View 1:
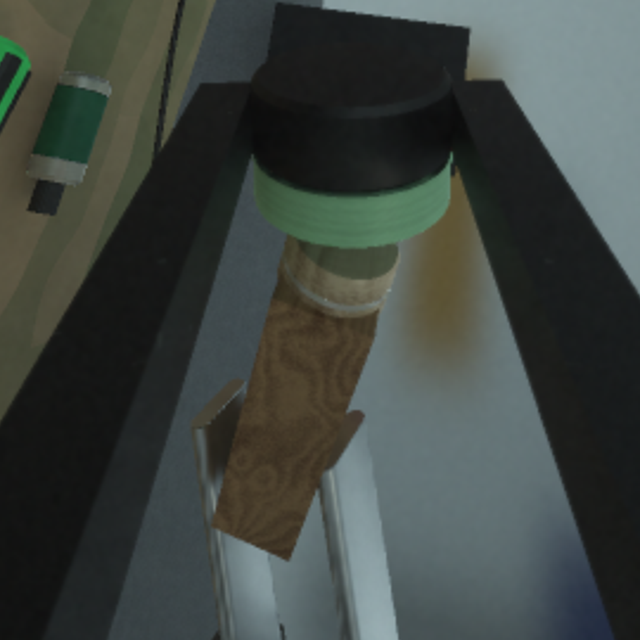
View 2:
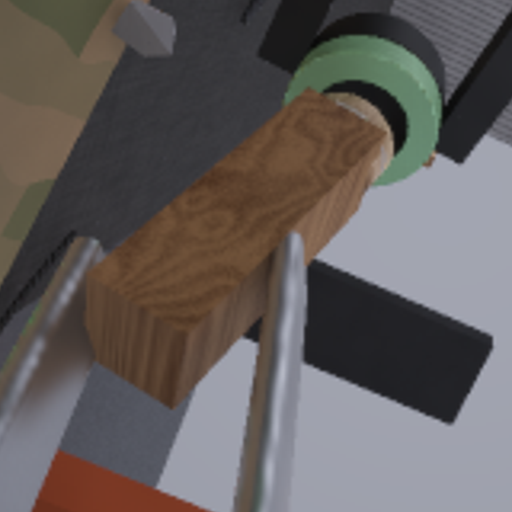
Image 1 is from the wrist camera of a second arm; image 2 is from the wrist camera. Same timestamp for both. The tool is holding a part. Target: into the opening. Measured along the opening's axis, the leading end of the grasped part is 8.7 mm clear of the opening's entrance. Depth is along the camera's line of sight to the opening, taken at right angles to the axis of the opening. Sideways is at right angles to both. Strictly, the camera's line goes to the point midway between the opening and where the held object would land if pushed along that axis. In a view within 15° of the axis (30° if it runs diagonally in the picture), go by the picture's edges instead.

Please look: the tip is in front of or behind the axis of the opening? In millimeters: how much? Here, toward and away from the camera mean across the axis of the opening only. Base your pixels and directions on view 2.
In front, 2 mm

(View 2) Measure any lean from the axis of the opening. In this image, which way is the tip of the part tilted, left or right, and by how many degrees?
Right, 16.4 degrees

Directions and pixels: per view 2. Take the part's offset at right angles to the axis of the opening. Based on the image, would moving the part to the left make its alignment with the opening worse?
Yes

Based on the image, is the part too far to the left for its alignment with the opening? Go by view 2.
Yes
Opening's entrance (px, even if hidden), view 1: (351, 188)
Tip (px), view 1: (346, 236)
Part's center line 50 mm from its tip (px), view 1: (285, 424)
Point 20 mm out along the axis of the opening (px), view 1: (352, 281)
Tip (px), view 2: (351, 134)
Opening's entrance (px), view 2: (359, 124)
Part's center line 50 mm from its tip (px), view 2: (213, 267)
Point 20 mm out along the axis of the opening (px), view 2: (341, 172)
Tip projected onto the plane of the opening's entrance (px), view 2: (359, 115)
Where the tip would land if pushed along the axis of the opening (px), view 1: (345, 194)

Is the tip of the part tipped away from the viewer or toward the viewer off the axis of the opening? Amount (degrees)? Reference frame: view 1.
Toward, 6.8°

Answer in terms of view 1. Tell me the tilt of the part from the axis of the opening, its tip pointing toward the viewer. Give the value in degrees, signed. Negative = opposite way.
6.8
